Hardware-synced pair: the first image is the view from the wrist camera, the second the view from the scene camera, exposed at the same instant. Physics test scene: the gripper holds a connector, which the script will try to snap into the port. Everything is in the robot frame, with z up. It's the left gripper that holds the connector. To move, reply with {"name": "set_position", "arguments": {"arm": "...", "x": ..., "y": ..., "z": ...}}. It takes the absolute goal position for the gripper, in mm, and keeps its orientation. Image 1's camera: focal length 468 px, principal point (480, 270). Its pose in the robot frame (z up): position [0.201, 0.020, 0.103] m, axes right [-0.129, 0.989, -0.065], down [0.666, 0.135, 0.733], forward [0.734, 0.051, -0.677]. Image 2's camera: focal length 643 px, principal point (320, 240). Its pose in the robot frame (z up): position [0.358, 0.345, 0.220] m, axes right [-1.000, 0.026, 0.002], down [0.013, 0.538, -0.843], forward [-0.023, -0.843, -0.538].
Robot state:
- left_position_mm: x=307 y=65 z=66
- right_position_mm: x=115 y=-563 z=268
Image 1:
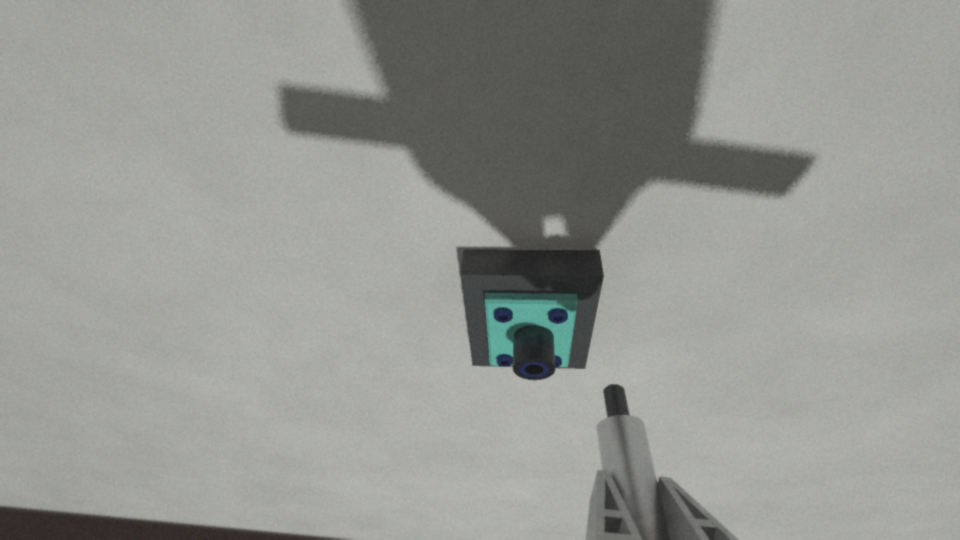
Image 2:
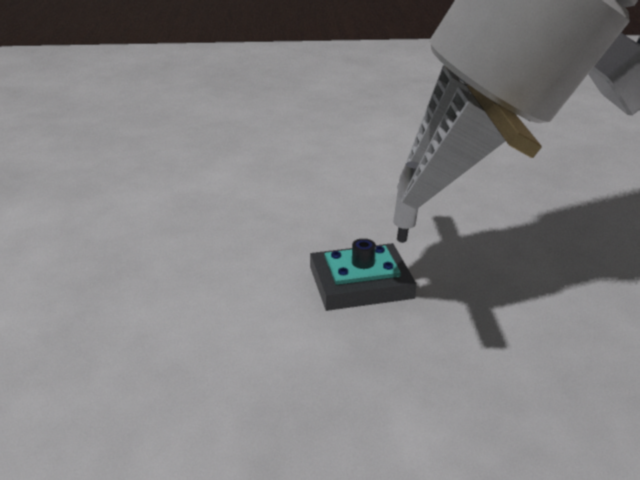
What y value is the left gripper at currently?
65 mm
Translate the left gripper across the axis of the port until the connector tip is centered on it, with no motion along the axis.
{"name": "set_position", "arguments": {"arm": "left", "x": 325, "y": 48, "z": 66}}
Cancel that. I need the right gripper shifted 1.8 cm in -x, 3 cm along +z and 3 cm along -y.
{"name": "set_position", "arguments": {"arm": "right", "x": 97, "y": -593, "z": 298}}
